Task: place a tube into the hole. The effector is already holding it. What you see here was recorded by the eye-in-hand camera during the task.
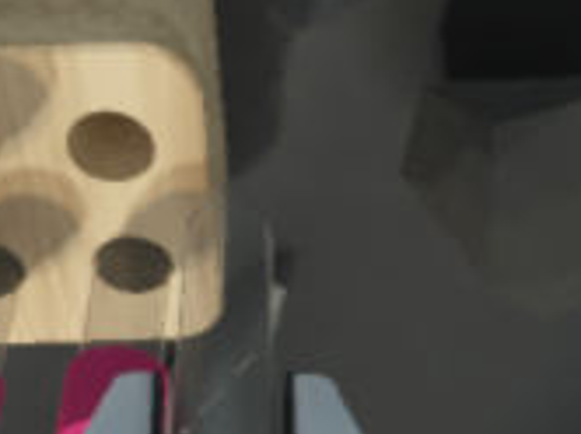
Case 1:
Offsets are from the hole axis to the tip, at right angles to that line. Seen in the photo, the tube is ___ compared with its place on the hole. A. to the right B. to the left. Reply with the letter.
A
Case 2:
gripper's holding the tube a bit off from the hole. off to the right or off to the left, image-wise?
to the right
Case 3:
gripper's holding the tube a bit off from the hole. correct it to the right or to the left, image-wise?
to the left
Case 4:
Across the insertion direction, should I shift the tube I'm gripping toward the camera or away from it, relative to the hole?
I should shift it toward the camera.
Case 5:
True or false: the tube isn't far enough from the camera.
False
